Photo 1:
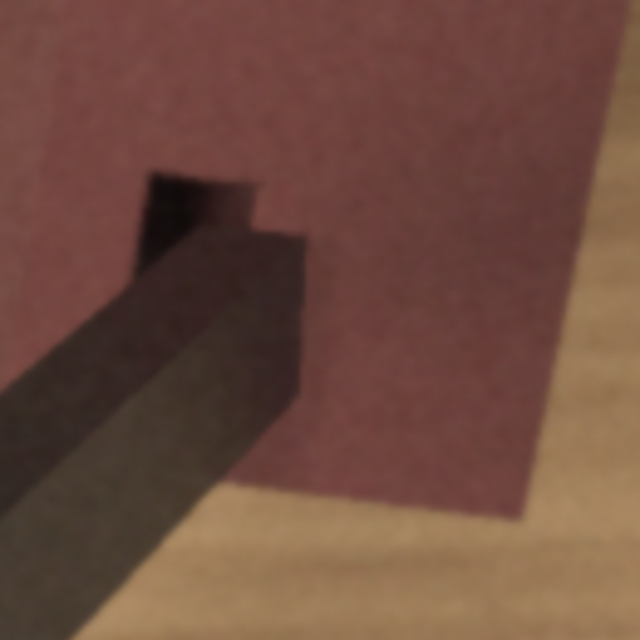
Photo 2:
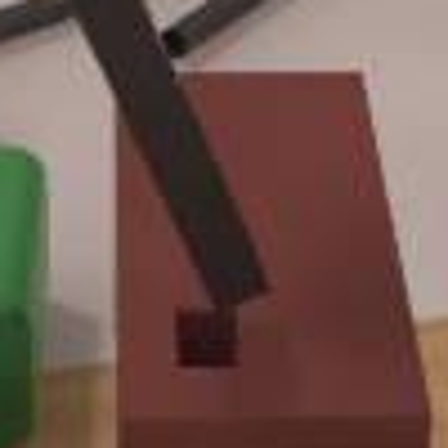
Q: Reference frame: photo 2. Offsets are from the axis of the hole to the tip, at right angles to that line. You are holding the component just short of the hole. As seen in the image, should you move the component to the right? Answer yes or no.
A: No

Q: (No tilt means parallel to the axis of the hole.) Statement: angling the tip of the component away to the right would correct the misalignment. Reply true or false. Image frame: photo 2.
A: false

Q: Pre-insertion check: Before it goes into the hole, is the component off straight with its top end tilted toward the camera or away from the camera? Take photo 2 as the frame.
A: Its top end is tilted 2° toward the camera.

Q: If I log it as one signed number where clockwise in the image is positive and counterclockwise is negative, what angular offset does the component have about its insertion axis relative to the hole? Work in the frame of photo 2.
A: -8°

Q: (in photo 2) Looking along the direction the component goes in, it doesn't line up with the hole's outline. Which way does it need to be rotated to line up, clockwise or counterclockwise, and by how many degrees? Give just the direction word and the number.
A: clockwise 8

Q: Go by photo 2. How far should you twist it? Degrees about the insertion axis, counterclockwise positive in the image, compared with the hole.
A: -8
